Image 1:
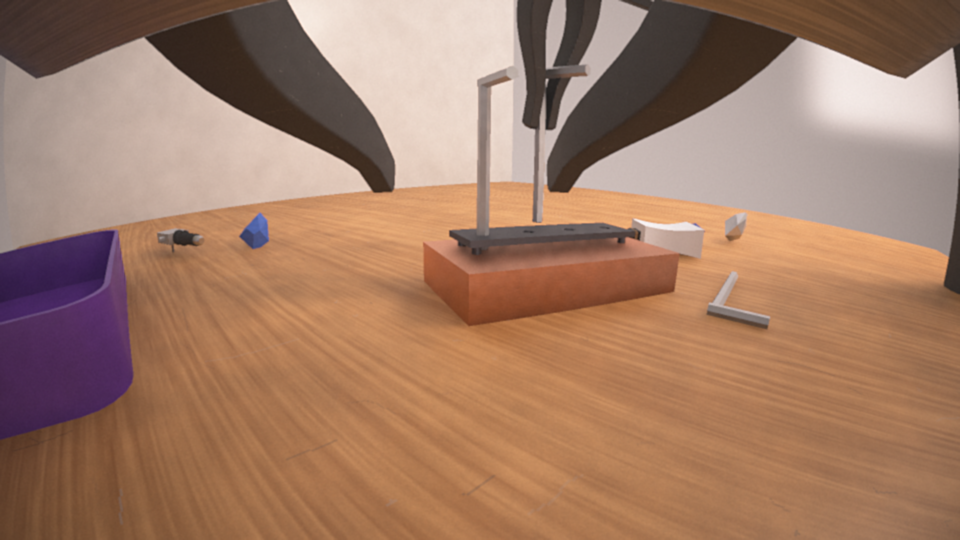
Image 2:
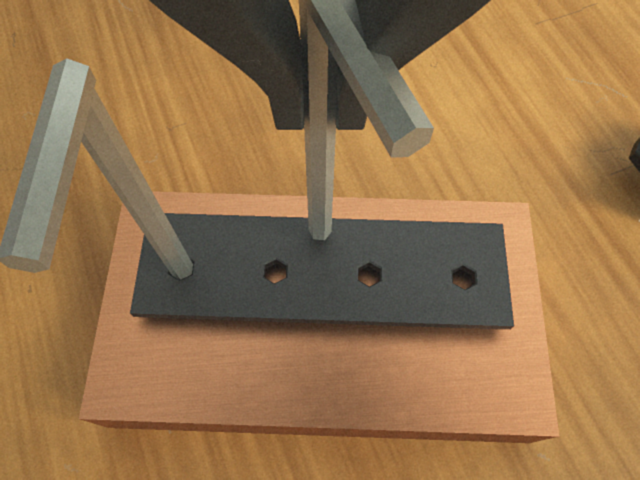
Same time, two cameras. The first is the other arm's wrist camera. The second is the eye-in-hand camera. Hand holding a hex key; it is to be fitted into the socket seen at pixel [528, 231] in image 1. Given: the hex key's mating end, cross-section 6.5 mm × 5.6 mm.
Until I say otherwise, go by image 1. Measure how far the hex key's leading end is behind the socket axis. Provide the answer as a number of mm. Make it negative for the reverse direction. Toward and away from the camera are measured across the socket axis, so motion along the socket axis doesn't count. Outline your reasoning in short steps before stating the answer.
Image 1: lower end at (537, 222), socket at (528, 231)
Image 2: lower end at (319, 231), socket at (275, 270)
Let g be the gap along the axis, d the offset away from image 1's camera, and s the offset to the right in image 1
s ≈ 4.8 mm
In image 1 it looks 5.6 mm out along the axis: 0.98 g + 0.18 d = 5.6
In image 2 it looks 14.7 mm across the axis (right is positive): 0.71 d + 0.71 s = 14.7
Solving: g = 2.8 mm, d = 15.9 mm
Final answer: 15.9
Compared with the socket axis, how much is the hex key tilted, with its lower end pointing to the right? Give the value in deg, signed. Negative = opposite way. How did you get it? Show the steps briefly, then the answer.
Lower end at (537, 222)
50 mm back along its center line: (540, 134)
If it were straight, that would be at (540, 134)
The difference has a component of 0.0 px to the left
At about 1.8 px/mm, that's 0.0 / 1.8 = 0.0 mm
Its top leans asin(0.0 / 50) = 0° that way
Final answer: 0
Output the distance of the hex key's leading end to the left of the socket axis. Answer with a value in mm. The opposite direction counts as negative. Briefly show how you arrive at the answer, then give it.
Lower end at (537, 222), socket at (528, 231)
Gap along the axis ≈ 2.8 mm
Pushed straight in, it lands at (537, 227)
Its miss has a component of 8.7 px to the right
Scale that way ≈ 1.8 px/mm
Offset = 8.7 / 1.8 = 4.8 mm
Final answer: -4.8
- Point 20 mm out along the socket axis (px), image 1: (529, 194)
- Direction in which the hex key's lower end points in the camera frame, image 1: [-0.01, 0.96, 0.28]
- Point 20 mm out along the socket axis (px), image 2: (269, 241)
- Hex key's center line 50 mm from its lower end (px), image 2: (319, 126)
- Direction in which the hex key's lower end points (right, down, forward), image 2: [0.00, 0.41, 0.91]
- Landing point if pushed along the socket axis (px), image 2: (319, 235)
